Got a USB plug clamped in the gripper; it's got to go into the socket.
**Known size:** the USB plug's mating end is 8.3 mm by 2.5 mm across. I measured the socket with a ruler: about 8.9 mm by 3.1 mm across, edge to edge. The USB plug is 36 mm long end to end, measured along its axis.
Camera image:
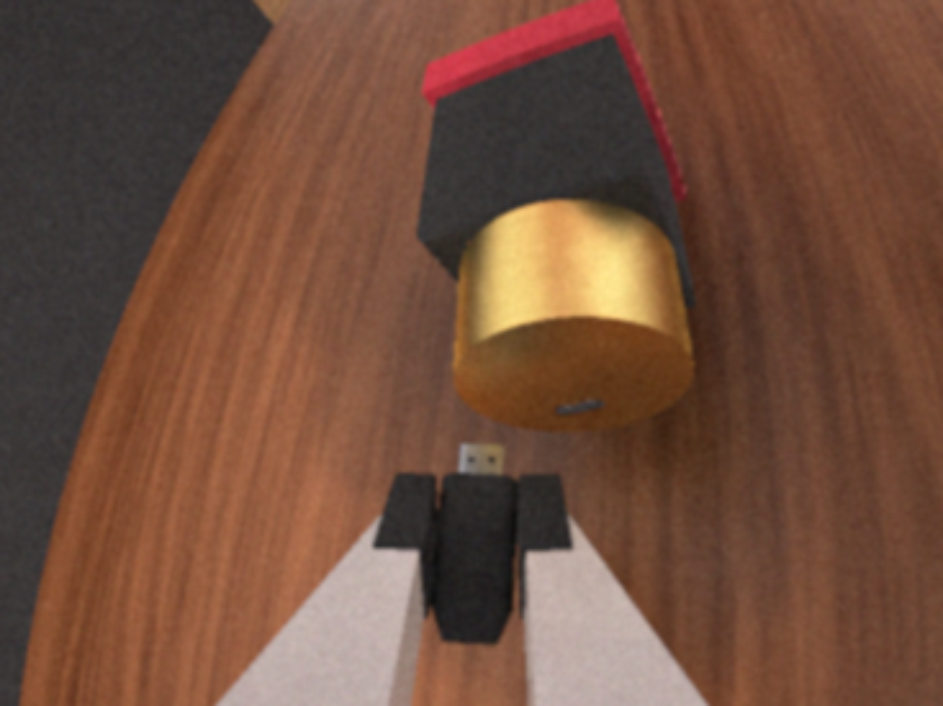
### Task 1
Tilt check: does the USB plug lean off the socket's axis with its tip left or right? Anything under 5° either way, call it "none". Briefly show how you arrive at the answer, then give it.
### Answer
Tip at (482, 446)
30 mm back along its center line: (471, 607)
If it were straight, that would be at (477, 610)
The difference has a component of 4.6 px left
At about 6.03 px/mm, that's 4.6 / 6.03 = 0.8 mm
Its back end leans asin(0.8 / 30) = 2° that way, so its tip points right
Answer: none

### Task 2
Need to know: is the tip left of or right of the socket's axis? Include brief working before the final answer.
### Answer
Tip at (482, 446), socket at (579, 407)
Gap along the axis ≈ 8.1 mm
Pushed straight in, it lands at (483, 406)
Its miss has a component of 95.7 px left
Scale that way ≈ 5.29 px/mm
Offset = 95.7 / 5.29 = 18.1 mm
Answer: Left

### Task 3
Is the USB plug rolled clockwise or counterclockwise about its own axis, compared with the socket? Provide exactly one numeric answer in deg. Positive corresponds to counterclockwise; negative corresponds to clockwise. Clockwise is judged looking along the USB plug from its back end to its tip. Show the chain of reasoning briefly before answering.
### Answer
Across its tip, its midline runs from (460, 445) to (504, 447)
Matched to the socket, that would run from (463, 450) to (502, 442)
So it's rolled about 26° clockwise
Answer: -26

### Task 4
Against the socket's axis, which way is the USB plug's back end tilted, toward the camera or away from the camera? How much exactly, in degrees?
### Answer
Toward, 5°

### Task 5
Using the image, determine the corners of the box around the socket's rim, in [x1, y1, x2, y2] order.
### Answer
[556, 400, 602, 413]

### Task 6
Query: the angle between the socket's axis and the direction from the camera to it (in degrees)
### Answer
64°

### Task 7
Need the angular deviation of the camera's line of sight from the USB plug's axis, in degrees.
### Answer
63°

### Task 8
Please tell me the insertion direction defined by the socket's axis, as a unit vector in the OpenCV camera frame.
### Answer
[0.02, -0.87, 0.49]

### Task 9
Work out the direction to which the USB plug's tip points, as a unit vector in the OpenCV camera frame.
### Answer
[0.05, -0.82, 0.56]

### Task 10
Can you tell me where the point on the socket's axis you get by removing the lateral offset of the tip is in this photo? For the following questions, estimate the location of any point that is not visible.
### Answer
(581, 446)
